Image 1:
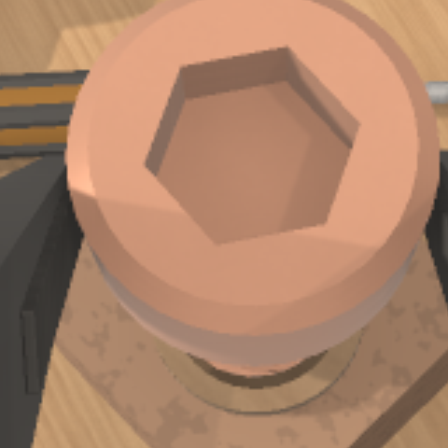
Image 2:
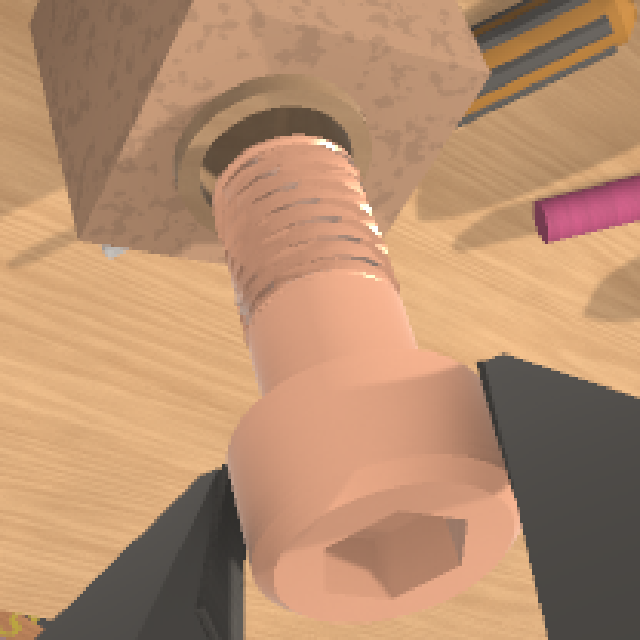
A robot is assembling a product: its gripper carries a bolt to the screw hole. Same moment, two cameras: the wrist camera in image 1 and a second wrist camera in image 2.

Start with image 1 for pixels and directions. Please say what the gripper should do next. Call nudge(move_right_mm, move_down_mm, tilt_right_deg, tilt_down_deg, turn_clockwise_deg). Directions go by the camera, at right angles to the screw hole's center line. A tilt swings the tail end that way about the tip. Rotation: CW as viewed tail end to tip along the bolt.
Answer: nudge(0.2, 0.0, -2, -1, 0)
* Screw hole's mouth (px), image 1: (256, 304)
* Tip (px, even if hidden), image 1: (254, 296)
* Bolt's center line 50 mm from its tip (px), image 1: (252, 170)
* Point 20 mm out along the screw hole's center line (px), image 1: (251, 262)
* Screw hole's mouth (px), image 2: (276, 168)
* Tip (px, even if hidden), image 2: (284, 189)
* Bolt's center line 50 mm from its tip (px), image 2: (378, 502)
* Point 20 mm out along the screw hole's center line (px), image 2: (314, 279)
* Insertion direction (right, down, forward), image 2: [-0.26, -0.79, 0.56]
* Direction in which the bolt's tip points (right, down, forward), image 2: [-0.23, -0.79, 0.57]
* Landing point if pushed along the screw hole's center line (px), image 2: (277, 167)
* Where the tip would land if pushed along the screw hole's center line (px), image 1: (255, 304)

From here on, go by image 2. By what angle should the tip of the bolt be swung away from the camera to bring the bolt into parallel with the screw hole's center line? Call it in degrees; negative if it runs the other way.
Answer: -1

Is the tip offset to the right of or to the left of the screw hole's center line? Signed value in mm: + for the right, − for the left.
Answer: 0.2

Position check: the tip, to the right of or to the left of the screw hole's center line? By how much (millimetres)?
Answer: Right, 0.2 mm
